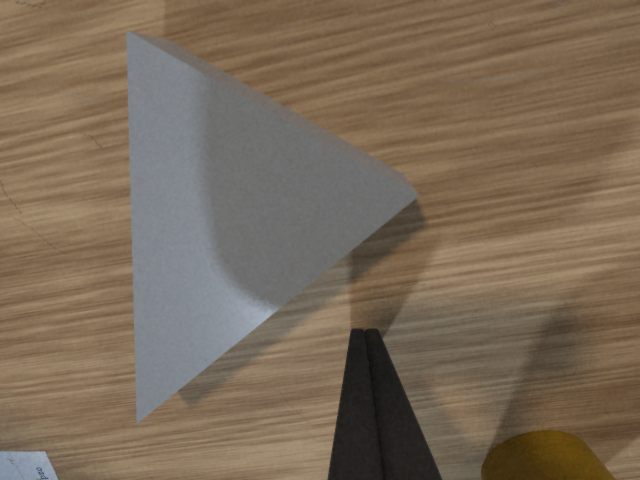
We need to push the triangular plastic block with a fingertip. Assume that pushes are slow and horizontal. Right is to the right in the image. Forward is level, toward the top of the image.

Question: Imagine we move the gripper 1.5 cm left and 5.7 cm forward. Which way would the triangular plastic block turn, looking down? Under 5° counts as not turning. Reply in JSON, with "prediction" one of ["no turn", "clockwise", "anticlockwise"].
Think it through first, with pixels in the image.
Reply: The push goes from (364, 345) to (320, 183).
In the image, it goes mostly up.
The center of mass is at (231, 232). Projected to the push's height, it's at (237, 224).
The push's line passes right of the center of mass.
Pushing up, right of the center of mass, turns it counterclockwise.
Answer: {"prediction": "anticlockwise"}
